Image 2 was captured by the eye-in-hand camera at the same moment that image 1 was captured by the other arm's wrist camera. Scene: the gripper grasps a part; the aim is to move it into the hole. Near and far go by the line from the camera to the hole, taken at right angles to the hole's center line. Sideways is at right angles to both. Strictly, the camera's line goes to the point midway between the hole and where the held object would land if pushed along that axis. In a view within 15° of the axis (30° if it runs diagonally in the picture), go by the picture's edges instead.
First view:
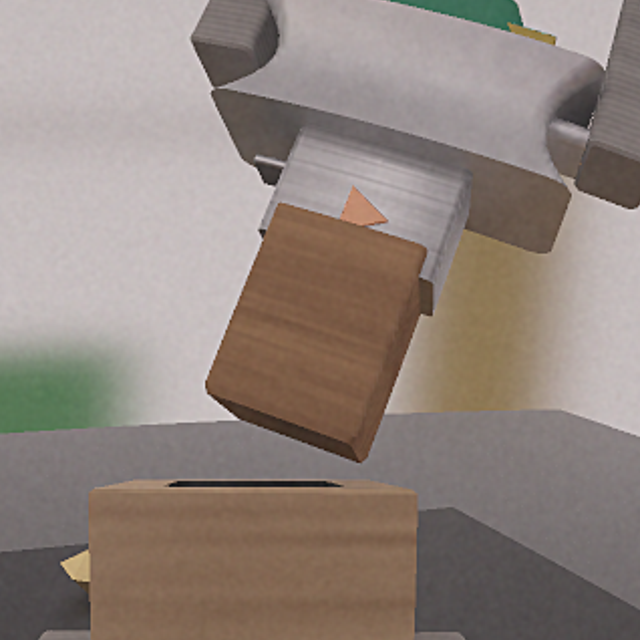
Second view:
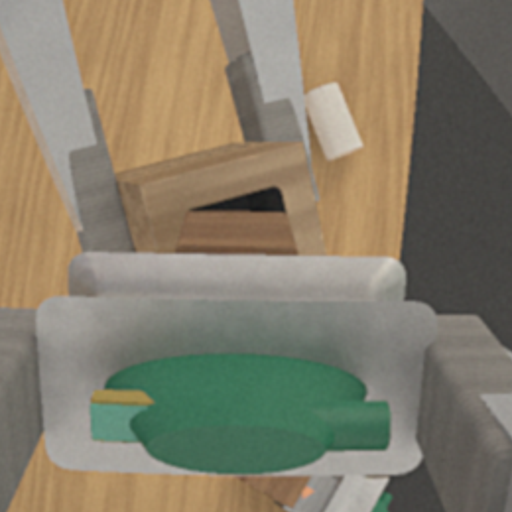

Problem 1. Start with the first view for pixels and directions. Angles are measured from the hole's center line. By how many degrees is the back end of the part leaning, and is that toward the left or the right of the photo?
21°, toward the right.

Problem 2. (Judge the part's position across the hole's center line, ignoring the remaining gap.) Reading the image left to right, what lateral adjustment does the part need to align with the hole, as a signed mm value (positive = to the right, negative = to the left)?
-4.1 mm

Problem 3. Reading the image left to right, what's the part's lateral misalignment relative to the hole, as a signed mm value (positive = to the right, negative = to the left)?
+4.1 mm

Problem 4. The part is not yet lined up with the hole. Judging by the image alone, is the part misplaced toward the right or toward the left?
Toward the right

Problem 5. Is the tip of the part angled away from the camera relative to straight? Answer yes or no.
no
